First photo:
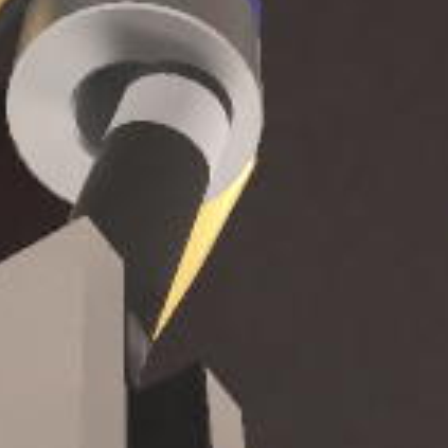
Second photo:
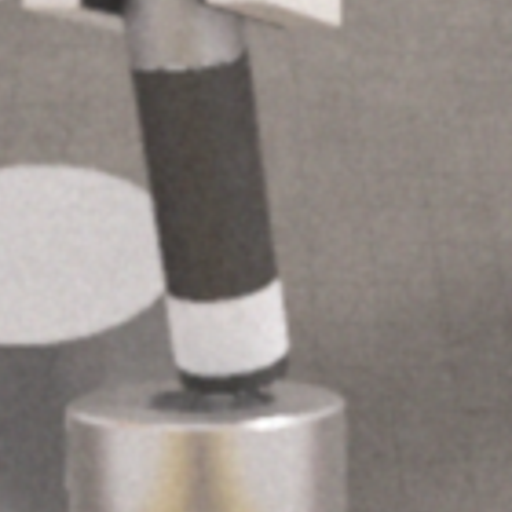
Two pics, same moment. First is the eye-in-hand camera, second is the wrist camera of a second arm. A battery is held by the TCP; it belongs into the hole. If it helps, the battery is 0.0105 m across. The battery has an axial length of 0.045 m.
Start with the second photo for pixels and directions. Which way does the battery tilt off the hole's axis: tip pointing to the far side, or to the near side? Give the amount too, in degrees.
14° to the far side

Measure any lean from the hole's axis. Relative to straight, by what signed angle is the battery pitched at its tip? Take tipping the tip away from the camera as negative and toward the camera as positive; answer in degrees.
-14°

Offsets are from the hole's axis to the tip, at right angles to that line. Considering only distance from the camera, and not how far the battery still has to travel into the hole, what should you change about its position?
Move it closer to the camera

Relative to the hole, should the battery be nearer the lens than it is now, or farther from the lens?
Nearer

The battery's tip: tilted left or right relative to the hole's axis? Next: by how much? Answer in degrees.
7° right

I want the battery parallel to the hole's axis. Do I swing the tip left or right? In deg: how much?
7° left

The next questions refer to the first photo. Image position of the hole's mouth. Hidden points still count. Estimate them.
[132, 116]

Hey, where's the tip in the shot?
[180, 101]

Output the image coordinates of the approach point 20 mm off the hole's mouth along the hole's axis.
[120, 235]

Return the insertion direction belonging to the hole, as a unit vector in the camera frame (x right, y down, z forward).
[0.17, -0.42, 0.89]

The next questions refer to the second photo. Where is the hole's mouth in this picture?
[206, 400]

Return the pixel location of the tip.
[235, 375]

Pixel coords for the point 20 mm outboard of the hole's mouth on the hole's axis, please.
[202, 181]

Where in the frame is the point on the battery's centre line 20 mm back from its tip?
[206, 173]

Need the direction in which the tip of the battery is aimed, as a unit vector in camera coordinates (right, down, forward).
[0.09, 0.92, 0.38]

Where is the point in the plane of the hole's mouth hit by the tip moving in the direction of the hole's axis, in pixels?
[235, 390]

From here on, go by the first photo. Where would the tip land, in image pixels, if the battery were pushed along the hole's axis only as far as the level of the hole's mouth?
[181, 93]

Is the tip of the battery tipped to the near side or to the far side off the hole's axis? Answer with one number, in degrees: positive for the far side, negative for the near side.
-10

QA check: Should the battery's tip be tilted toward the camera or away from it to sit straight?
The tip should be tilted 10° away from the camera.

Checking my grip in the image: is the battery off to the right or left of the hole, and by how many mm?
Right, 5 mm

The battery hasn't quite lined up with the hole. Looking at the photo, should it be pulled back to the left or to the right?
It should be pulled back to the left.
